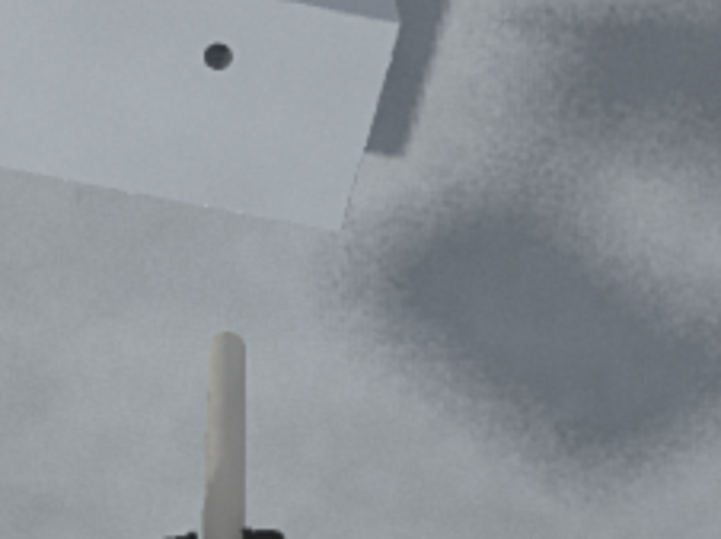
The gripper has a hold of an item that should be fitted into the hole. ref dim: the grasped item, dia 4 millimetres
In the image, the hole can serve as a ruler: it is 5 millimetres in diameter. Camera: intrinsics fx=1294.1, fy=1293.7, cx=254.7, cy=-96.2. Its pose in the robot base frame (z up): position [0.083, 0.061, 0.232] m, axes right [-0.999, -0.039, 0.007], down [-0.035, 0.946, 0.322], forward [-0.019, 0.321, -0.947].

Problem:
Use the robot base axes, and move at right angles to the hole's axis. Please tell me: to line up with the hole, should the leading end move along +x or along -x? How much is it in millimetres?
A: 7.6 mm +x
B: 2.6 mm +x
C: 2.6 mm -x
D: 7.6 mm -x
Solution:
B
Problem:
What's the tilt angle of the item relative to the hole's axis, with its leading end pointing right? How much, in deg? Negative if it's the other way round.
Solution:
0
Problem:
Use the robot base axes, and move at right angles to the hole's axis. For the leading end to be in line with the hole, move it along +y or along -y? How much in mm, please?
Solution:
0.1 mm -y
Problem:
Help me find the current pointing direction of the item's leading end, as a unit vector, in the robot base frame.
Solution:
[0.00, 0.01, -1.00]
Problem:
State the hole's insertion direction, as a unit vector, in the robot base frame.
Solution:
[0.00, 0.00, -1.00]
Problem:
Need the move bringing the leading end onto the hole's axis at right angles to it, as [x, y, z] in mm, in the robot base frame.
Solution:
[2.6, -0.1, 0.0]
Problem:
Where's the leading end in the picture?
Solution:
(227, 344)
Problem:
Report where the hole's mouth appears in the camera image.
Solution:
(218, 56)
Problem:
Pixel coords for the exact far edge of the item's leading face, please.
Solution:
(227, 359)
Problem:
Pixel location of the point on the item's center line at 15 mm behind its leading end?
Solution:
(225, 436)
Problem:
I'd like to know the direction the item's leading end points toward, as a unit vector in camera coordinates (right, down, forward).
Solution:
[-0.01, -0.31, 0.95]
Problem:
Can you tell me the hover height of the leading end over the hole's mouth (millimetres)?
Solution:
76.0
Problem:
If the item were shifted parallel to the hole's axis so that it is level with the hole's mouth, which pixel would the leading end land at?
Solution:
(233, 57)
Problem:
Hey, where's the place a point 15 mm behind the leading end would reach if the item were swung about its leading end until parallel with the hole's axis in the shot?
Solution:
(225, 437)
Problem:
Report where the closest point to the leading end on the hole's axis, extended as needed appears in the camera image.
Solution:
(205, 343)
